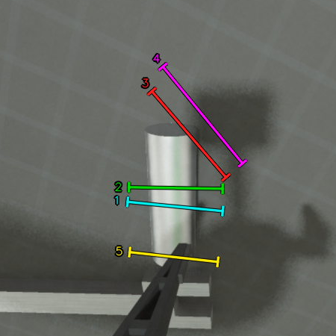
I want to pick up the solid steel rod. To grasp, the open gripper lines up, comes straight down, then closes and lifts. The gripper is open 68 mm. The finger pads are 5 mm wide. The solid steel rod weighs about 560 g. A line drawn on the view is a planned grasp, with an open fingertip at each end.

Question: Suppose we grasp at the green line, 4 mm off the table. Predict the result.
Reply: It's held firmly, and lifts cleanly.
